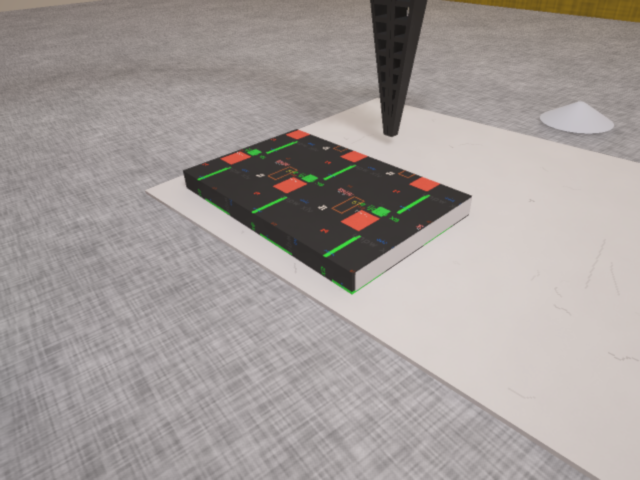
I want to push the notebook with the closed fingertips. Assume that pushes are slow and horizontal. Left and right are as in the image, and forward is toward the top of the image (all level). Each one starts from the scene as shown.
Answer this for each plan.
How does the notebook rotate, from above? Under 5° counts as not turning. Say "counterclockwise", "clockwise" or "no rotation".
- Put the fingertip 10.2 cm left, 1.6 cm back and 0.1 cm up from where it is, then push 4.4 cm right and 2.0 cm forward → clockwise
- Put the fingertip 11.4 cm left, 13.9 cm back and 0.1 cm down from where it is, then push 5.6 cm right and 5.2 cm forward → no rotation
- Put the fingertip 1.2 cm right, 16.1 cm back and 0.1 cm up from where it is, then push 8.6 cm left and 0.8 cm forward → clockwise
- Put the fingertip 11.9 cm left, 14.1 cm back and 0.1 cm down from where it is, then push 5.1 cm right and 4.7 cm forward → no rotation
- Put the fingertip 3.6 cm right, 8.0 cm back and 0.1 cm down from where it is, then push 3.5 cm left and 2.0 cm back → clockwise
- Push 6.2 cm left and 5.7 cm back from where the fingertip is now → counterclockwise
